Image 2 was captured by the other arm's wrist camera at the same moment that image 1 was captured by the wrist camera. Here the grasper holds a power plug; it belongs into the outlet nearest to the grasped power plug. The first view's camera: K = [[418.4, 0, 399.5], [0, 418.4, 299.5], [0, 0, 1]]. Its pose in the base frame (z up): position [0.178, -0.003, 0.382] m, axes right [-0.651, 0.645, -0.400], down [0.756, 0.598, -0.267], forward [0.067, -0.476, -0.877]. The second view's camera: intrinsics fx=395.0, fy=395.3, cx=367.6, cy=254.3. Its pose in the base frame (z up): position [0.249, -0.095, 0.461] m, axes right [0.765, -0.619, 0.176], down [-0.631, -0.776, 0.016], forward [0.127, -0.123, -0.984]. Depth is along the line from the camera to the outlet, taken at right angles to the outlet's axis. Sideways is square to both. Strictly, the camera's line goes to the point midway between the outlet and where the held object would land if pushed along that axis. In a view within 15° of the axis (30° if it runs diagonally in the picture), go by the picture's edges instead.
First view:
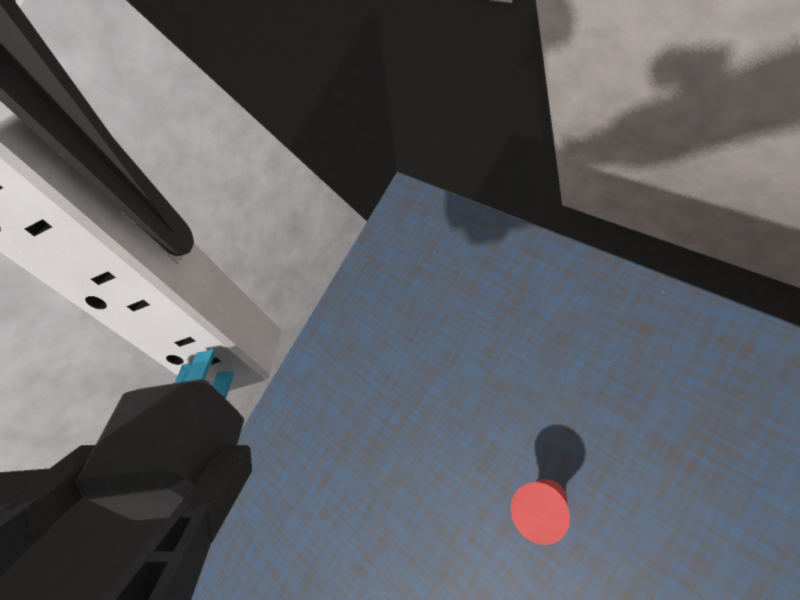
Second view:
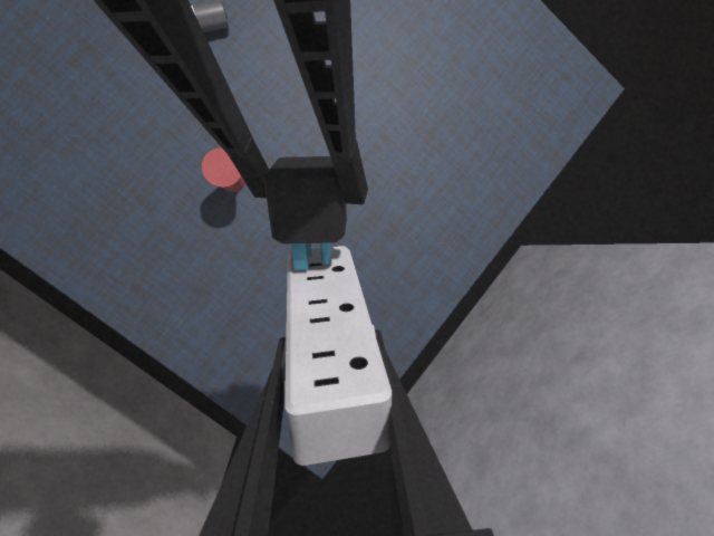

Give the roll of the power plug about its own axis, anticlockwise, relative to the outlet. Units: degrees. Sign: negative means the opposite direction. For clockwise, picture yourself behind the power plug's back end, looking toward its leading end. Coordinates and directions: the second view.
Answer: -10
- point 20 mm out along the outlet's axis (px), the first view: (165, 405)
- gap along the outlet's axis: 2.4 mm
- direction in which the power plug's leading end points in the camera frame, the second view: [0.02, 0.89, 0.45]
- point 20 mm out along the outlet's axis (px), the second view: (322, 231)
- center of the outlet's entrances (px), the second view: (325, 270)
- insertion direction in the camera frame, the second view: [0.02, 0.89, 0.45]
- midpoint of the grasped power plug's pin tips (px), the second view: (314, 262)
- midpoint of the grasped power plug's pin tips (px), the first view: (203, 364)
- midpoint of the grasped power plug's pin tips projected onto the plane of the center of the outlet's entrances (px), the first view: (205, 358)
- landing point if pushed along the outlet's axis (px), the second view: (314, 267)
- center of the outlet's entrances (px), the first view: (187, 355)
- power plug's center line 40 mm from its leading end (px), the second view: (306, 180)
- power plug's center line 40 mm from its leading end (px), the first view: (158, 477)

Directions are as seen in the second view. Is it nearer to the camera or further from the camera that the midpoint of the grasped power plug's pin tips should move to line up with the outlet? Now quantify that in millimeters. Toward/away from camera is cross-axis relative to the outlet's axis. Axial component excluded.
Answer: nearer, 4.0 mm

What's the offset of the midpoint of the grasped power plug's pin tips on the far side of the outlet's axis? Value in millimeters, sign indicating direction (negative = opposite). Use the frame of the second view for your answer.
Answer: 4.0

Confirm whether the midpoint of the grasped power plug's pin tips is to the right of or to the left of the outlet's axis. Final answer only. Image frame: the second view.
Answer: left
